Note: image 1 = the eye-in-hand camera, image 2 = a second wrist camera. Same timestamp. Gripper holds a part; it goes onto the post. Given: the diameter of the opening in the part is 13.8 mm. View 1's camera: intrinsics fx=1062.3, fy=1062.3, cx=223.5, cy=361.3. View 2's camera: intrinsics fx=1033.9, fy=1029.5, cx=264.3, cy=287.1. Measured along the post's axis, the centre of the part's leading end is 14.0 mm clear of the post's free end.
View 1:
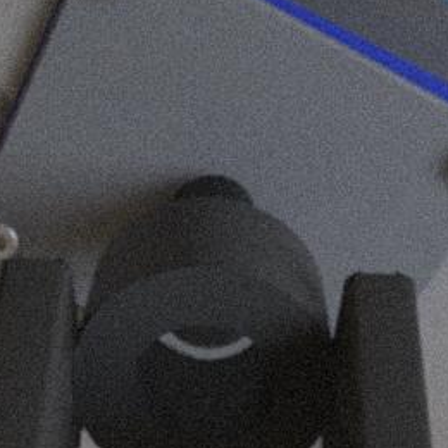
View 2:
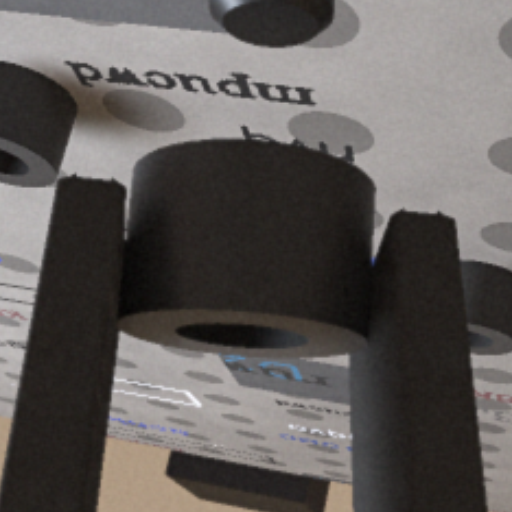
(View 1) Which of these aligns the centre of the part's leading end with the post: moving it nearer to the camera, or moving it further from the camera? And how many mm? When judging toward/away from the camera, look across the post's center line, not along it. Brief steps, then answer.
View 1: leading end at (207, 305), post at (209, 310)
View 2: leading end at (254, 182), post at (270, 25)
Let g be the gap along the axis, d the offset away from view 1's camera, and s the offset to the right in view 1
s ≈ -0.3 mm
In view 1 it looks -0.6 mm out along the axis: 0.48 g + 0.88 d = -0.6
In view 2 it looks 16.2 mm out along the axis: 0.89 g - 0.46 d - 0.04 s = 16.2
Solving: g = 13.9 mm, d = -8.3 mm
Answer: 8.3 mm further

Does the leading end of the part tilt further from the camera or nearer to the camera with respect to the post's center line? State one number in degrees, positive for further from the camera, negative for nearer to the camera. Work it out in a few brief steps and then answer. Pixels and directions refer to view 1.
If it were straight, the part would be seen about 28° from end-on
It's seen about 28° from end-on
Its tail end leans 28 - 28 = 0°
Answer: 0

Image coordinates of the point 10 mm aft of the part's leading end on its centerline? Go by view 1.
(205, 351)

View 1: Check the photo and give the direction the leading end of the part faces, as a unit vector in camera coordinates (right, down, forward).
[0.01, -0.52, 0.85]

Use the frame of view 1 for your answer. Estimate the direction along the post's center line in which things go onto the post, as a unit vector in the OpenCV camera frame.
[0.01, -0.52, 0.85]

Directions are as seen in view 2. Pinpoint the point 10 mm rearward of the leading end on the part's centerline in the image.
(247, 273)

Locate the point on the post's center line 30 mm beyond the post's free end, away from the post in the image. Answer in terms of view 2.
(247, 314)

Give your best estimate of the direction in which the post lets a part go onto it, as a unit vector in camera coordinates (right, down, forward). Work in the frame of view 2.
[0.07, -0.97, 0.22]

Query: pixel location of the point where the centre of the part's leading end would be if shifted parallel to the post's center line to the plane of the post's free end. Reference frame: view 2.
(263, 61)

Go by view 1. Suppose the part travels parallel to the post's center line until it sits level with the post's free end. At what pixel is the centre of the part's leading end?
(209, 250)
